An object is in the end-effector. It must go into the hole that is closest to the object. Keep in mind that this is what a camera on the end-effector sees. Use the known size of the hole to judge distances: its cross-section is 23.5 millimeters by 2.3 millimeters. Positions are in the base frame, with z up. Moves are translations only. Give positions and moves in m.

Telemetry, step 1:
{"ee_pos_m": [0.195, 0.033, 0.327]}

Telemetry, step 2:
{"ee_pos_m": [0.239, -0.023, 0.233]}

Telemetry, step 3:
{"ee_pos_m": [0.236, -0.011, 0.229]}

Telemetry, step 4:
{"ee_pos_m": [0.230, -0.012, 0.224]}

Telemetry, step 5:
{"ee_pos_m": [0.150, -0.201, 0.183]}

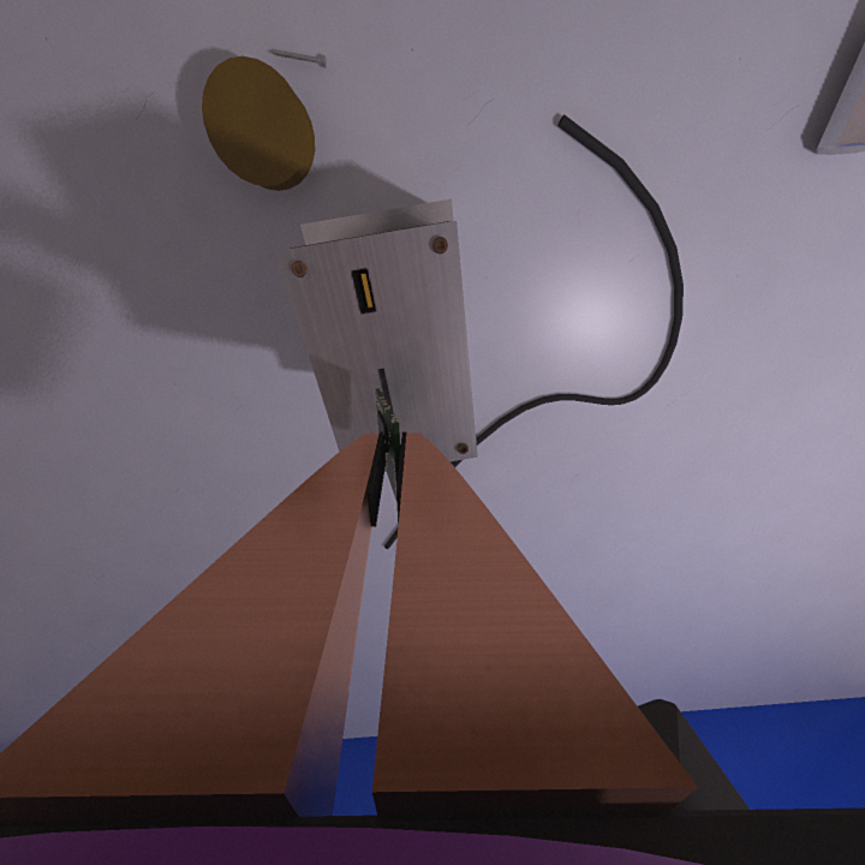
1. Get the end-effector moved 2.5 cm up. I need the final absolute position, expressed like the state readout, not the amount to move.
[0.150, -0.201, 0.208]
